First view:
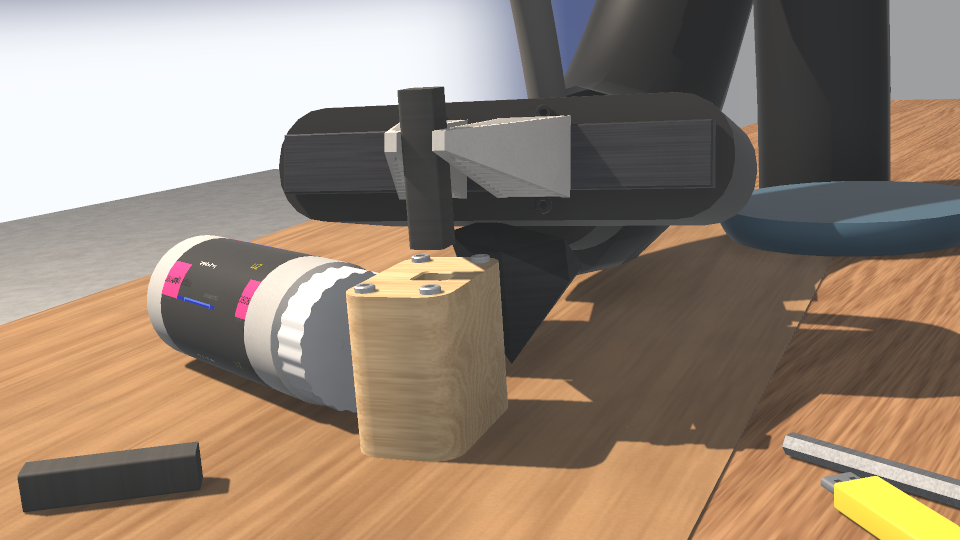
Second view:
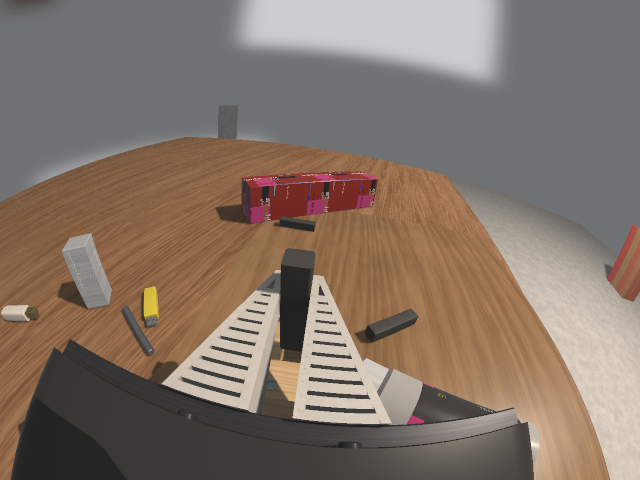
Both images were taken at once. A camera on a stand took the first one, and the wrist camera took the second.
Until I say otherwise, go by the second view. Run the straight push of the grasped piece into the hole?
Yes. It's lined up and straight, so guide it straight in.

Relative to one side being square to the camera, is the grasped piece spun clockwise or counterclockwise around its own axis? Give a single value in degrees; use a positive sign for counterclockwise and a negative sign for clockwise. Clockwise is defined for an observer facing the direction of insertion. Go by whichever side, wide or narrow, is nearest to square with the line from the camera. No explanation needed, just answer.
-6
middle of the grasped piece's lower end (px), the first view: (432, 246)
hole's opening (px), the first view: (435, 275)
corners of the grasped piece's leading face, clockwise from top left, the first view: (408, 249), (423, 242), (456, 242), (442, 249)
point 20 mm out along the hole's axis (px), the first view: (429, 200)
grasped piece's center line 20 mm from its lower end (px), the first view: (427, 169)
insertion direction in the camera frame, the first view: [0.07, 0.98, 0.20]
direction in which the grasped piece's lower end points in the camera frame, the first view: [0.06, 0.98, 0.21]
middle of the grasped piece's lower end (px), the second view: (293, 341)
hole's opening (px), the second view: (292, 352)
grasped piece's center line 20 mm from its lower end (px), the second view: (295, 306)
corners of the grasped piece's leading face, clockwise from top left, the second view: (283, 330), (306, 333), (304, 352), (279, 348)
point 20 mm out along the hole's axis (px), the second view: (294, 321)
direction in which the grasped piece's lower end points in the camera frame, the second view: [-0.10, 0.87, 0.49]
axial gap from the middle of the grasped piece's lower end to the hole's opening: 8.0 mm
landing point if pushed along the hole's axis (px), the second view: (292, 352)
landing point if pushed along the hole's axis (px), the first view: (435, 275)
